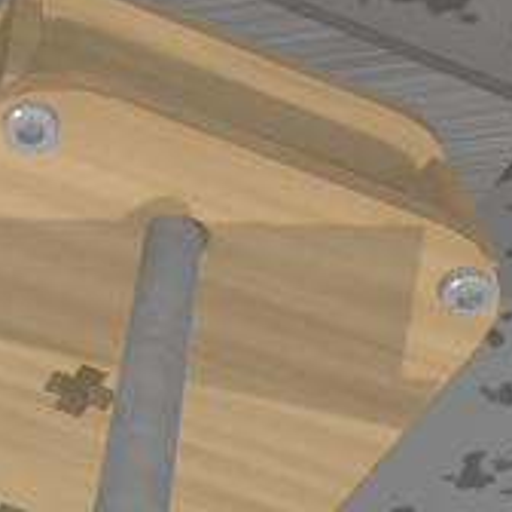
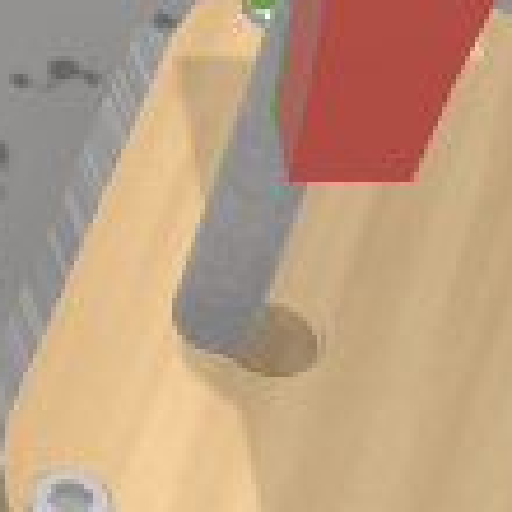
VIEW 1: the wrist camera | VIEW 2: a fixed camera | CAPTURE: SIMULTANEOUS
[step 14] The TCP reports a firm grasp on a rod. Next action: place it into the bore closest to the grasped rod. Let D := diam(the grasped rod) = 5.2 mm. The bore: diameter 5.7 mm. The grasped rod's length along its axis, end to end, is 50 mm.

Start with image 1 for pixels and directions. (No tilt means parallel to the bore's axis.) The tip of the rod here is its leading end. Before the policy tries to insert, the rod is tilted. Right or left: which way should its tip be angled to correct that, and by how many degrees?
Left, 11 degrees
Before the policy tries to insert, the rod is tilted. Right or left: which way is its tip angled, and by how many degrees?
Right, 11 degrees
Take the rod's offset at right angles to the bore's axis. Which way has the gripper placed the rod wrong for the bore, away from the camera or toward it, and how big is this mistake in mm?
Toward the camera, 4.0 mm.
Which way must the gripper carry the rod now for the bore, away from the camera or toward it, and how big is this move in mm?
Away from the camera, 4.0 mm.
